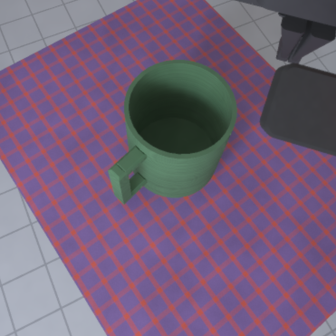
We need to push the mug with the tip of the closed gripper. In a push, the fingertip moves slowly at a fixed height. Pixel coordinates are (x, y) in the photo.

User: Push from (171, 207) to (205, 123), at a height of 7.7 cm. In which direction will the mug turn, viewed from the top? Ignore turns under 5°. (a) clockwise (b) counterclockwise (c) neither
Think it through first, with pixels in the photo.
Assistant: In the photo, it goes mostly up.
The center of mass is at (171, 141). Projected to the push's height, it's at (173, 122).
The push's line passes right of the center of mass.
Pushing up, right of the center of mass, turns it counterclockwise.
Answer: b
